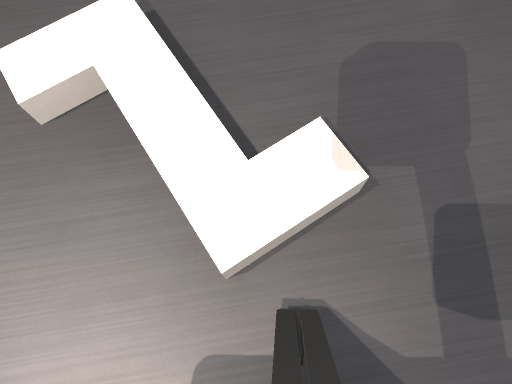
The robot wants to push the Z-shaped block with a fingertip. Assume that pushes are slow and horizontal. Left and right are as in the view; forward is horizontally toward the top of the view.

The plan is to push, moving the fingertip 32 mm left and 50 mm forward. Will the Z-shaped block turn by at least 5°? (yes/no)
no
